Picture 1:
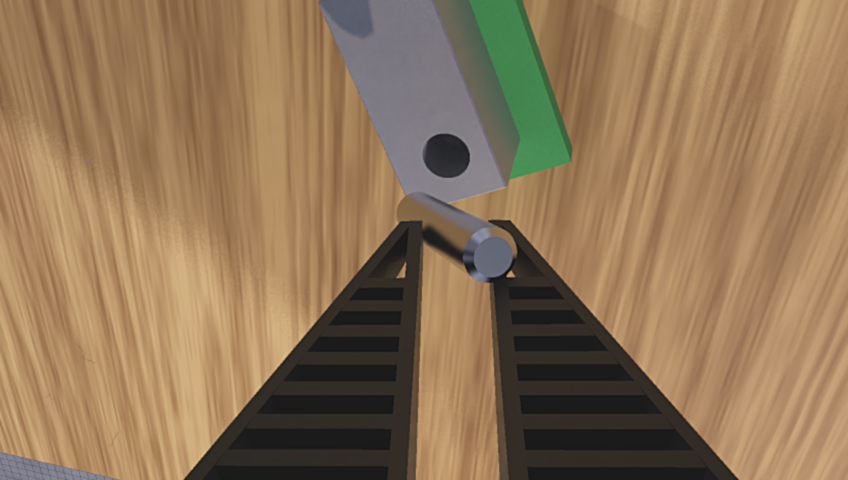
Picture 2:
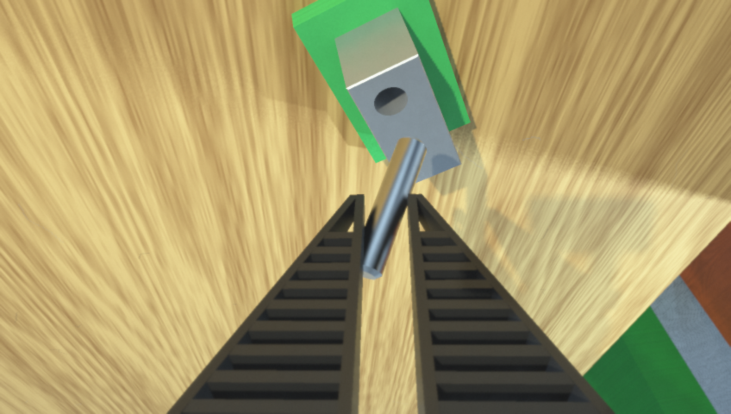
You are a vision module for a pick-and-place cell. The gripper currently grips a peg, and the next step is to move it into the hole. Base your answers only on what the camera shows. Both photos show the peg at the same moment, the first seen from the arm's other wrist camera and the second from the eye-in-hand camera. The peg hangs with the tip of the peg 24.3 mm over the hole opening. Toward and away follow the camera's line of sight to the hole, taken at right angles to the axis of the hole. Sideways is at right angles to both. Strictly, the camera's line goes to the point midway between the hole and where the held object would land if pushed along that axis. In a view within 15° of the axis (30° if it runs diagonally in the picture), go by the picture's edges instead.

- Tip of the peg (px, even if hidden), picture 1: (415, 212)
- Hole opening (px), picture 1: (446, 156)
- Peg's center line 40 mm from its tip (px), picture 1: (487, 253)
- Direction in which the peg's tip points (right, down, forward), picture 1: [-0.30, -0.20, 0.93]
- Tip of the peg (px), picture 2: (413, 143)
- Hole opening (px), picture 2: (390, 101)
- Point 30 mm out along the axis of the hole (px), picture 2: (411, 162)
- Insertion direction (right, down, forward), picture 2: [-0.16, -0.74, 0.65]
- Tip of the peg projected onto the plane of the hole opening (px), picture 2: (396, 94)
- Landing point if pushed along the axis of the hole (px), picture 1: (438, 165)
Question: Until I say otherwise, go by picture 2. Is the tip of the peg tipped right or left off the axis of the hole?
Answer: Right
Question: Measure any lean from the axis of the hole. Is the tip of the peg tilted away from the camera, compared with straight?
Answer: No
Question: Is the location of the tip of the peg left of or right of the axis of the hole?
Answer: Right
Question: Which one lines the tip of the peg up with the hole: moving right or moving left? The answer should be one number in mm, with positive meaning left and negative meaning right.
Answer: +2
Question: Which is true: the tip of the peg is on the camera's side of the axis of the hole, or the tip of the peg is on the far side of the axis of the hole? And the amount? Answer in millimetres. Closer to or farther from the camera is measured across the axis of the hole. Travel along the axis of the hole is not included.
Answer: Camera's side, 2 mm
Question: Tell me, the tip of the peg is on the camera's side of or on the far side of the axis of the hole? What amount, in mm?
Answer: Camera's side, 2 mm
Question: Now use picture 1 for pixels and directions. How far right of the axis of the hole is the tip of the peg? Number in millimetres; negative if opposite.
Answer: -1
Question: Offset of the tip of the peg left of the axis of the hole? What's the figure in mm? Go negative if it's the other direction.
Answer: +1
